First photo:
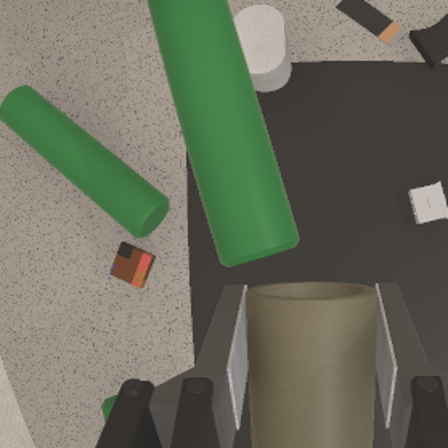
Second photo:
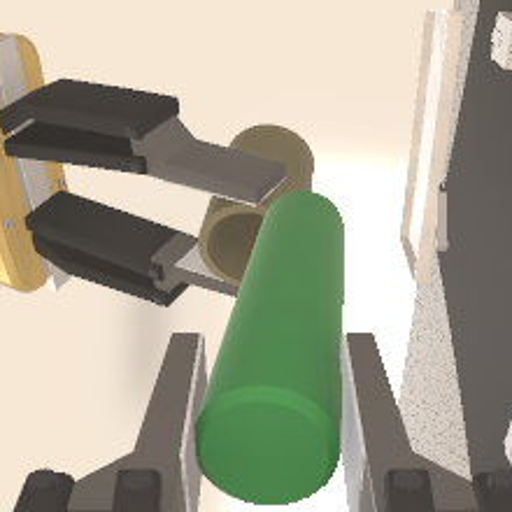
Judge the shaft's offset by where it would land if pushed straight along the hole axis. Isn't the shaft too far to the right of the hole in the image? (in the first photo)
No

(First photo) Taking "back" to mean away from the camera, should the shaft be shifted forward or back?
forward

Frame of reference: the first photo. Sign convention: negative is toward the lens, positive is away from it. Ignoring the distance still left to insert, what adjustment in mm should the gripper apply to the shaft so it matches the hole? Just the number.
-21.0

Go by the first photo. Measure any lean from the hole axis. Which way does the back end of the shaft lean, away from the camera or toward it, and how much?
Away from the camera, 2 degrees.

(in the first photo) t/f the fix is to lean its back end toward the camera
true

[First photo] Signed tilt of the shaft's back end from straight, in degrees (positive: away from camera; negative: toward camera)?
+2°

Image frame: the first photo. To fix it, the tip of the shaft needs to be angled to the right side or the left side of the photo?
It needs to be angled to the left side.

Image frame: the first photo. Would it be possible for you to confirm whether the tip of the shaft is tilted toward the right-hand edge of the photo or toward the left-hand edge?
It is tilted toward the right-hand edge.

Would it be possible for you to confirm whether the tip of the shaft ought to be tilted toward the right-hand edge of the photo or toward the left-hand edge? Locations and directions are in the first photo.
It ought to be tilted toward the left-hand edge.
